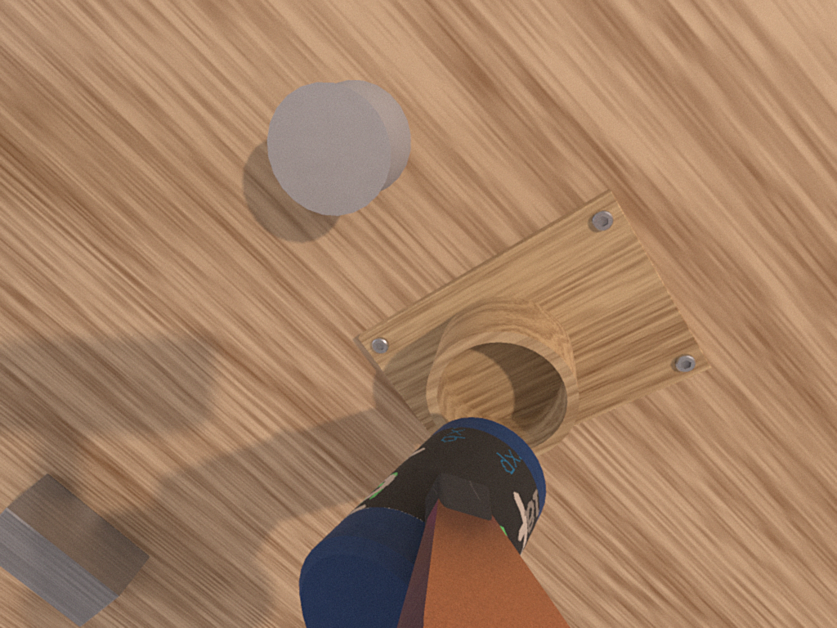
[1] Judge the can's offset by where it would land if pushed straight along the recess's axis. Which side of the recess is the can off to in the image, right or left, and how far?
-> Left, 2.0 mm
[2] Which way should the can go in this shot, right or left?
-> It should go right.
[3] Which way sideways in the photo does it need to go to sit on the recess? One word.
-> right
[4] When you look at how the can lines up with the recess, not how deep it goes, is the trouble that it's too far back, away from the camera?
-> Yes
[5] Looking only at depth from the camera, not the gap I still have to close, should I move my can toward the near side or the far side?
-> Toward the near side.
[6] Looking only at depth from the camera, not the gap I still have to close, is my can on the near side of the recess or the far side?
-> It's on the far side.
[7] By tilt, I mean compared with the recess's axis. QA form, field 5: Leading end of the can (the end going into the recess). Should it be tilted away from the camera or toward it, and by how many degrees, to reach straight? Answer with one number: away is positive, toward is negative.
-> -9°
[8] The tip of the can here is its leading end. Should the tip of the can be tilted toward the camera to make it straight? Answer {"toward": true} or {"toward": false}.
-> {"toward": true}
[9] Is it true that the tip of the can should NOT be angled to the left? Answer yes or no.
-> no
